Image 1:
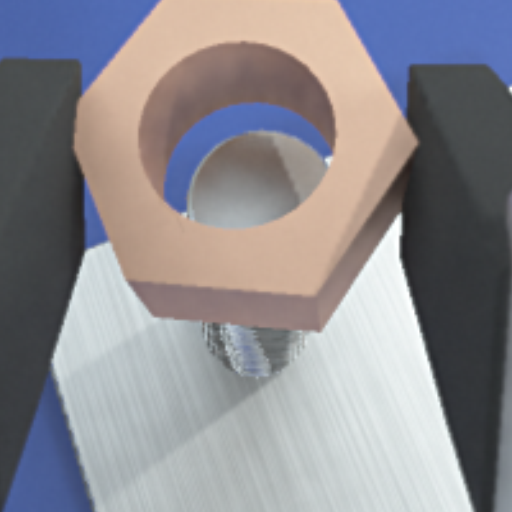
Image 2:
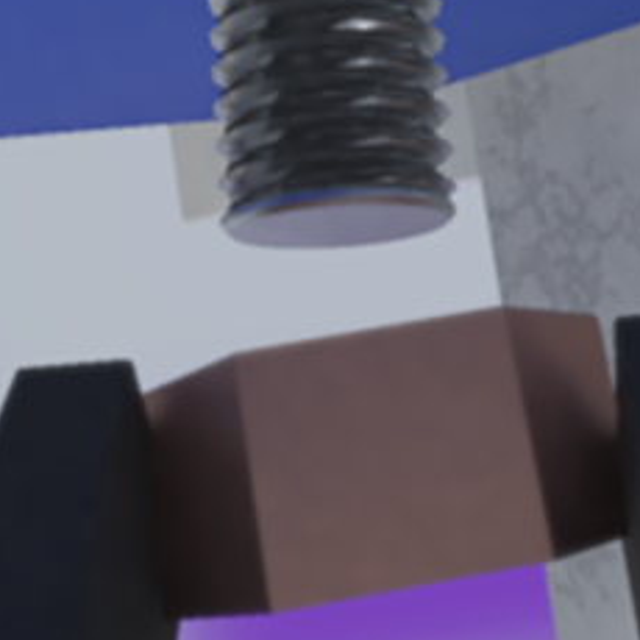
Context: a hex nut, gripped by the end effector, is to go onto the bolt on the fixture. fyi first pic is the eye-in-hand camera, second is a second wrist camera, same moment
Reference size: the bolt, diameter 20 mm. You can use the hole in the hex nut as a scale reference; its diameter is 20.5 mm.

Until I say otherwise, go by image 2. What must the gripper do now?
Tilt the hex nut's back end 5.7° left, pivoting on its leading end. Move the hex nut 2 mm left and 2 mm to the far side. Then slide it straight on.
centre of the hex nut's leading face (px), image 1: (250, 184)
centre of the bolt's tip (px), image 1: (263, 200)
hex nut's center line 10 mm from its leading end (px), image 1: (242, 154)
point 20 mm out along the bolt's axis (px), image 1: (267, 143)
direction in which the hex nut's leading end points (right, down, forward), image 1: [0.11, 0.49, 0.86]
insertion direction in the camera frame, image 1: [0.01, 0.49, 0.87]
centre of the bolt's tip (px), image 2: (340, 228)
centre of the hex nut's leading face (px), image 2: (368, 353)
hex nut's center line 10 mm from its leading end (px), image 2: (391, 482)
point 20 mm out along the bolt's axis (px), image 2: (357, 479)
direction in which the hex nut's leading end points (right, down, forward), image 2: [-0.18, -0.95, 0.26]
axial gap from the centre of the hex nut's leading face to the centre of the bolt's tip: 11 mm
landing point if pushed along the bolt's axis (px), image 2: (359, 223)
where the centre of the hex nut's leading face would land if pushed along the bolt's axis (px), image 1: (250, 211)

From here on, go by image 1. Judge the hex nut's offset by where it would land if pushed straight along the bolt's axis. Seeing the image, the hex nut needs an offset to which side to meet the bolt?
The right
